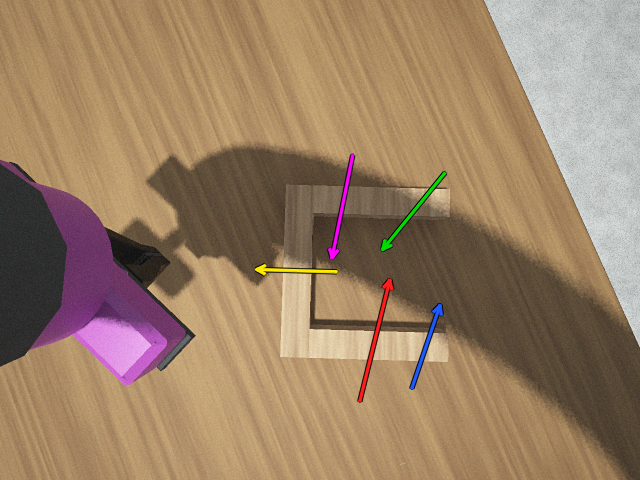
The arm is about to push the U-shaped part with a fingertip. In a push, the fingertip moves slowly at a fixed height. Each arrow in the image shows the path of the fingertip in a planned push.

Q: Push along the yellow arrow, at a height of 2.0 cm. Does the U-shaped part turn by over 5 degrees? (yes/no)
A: no
